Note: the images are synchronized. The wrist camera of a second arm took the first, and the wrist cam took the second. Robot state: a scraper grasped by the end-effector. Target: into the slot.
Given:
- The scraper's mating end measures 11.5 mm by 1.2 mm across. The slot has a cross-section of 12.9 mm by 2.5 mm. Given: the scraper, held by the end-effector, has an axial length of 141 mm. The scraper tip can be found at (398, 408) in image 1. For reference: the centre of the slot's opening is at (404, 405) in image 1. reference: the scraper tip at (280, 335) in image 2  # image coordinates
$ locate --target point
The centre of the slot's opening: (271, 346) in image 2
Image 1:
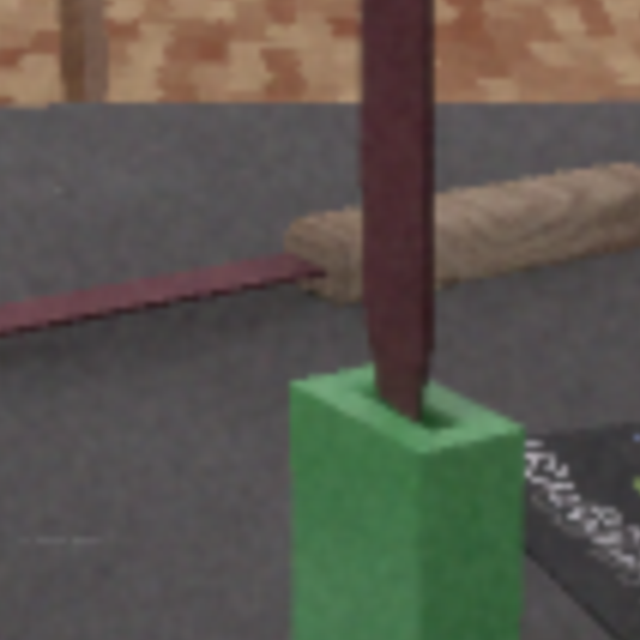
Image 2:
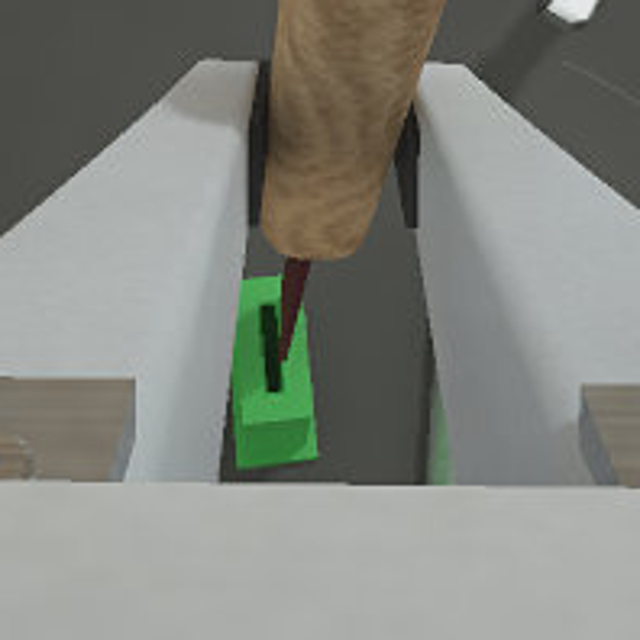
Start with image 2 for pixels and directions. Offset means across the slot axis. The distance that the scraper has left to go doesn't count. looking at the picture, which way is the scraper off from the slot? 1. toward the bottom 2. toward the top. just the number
2
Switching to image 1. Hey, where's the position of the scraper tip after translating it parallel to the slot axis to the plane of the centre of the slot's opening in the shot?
(398, 413)
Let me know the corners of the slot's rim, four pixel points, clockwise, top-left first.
(352, 387), (377, 382), (458, 423), (434, 429)
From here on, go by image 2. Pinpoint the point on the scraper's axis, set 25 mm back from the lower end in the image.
(290, 289)
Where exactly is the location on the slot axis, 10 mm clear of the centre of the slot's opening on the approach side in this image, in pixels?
(271, 335)
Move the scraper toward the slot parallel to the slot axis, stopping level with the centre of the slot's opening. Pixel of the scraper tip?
(280, 336)
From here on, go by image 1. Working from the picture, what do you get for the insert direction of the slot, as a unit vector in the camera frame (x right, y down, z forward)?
[-0.02, 0.92, 0.38]
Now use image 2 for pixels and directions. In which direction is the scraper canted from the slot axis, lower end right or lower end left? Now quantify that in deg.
3° left
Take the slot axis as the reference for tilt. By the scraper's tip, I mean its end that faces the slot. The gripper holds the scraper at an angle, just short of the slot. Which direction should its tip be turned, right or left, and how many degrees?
Right, 3 degrees
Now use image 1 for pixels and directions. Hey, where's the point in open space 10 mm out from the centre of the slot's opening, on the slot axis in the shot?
(405, 295)
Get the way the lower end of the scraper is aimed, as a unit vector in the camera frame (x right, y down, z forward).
[-0.02, 0.89, 0.46]
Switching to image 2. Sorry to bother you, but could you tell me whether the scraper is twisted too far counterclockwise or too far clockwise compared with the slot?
Clockwise
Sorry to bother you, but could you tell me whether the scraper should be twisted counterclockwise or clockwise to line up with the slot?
Counterclockwise
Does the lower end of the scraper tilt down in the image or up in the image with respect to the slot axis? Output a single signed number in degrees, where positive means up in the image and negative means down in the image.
-4
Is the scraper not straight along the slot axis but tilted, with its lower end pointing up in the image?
no
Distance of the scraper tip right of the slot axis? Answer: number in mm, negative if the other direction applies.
1
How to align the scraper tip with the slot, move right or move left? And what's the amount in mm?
1 mm left
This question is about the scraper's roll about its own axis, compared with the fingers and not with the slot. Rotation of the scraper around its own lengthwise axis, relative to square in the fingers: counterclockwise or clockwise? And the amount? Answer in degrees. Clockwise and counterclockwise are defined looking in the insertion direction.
0°
